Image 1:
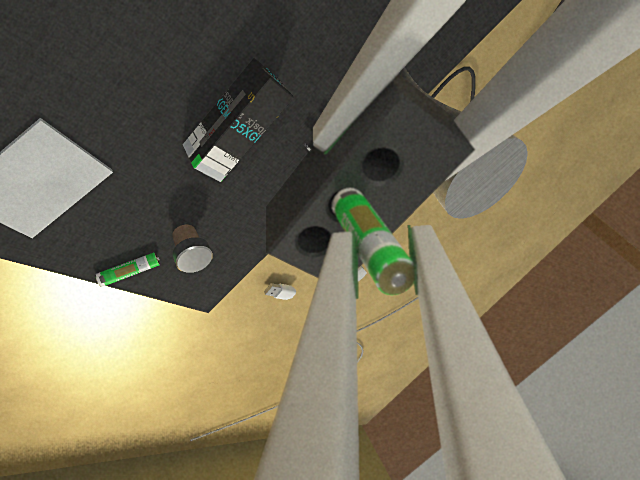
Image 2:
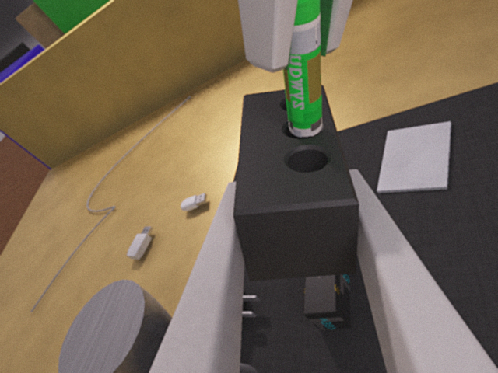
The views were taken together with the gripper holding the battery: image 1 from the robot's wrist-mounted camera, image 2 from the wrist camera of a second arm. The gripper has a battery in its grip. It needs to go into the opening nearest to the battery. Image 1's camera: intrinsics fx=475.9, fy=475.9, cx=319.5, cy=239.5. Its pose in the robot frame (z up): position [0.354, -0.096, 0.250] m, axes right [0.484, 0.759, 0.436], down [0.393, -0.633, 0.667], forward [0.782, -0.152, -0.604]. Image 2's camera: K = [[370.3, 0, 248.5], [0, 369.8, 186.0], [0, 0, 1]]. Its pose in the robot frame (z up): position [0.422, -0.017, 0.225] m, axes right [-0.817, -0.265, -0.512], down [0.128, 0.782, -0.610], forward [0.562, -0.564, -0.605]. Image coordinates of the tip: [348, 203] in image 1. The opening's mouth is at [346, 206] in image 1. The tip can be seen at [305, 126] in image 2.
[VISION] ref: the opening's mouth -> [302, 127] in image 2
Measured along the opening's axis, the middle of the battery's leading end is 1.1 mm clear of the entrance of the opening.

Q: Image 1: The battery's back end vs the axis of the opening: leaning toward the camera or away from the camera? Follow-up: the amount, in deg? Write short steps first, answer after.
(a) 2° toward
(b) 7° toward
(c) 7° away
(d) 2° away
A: Tip at [348, 203]
30 mm back along its center line: [378, 249]
If it were straight, that would be at [363, 264]
The difference has a component of 10.0 px toward the camera
At about 2.81 px/mm, that's 10.0 / 2.81 = 3.6 mm
Its back end leans asin(3.6 / 30) = 7° that way, so its tip points away from the camera
Answer: b

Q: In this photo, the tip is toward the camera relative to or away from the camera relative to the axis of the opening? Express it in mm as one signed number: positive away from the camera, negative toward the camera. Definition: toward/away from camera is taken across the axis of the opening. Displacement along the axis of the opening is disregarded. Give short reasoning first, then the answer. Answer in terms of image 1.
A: Image 1: tip at [348, 203], opening at [346, 206]
Image 2: tip at [305, 126], opening at [302, 127]
Let g be the gap along the axis, d the offset away from image 1's camera, and s the offset to the right in image 1
s ≈ 0.7 mm
In image 1 it looks -0.8 mm out along the axis: 0.57 g + 0.82 d = -0.8
In image 2 it looks 0.1 mm out along the axis: 0.86 g + 0.31 d - 0.41 s = 0.1
Solving: g = 1.1 mm, d = -1.7 mm
Answer: -1.7

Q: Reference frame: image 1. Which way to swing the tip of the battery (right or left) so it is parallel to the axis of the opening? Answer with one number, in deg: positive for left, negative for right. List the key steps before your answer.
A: Tip at [348, 203]
30 mm back along its center line: [378, 249]
If it were straight, that would be at [363, 264]
The difference has a component of 18.3 px right
At about 3.77 px/mm, that's 18.3 / 3.77 = 4.9 mm
Its back end leans asin(4.9 / 30) = 9° that way, so its tip points left
Answer: -9
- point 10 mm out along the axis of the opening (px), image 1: [350, 224]
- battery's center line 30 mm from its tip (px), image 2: [300, 41]
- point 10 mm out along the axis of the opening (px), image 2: [300, 99]
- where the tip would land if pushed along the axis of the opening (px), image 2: [305, 129]
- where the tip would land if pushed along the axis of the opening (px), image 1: [347, 201]
